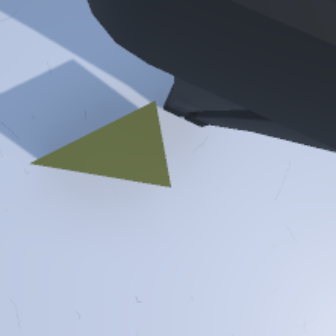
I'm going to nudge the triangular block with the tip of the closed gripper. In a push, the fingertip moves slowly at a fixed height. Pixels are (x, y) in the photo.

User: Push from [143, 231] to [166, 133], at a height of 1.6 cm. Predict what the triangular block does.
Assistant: It slides, and turns counterclockwise by about 60° (seen from above).
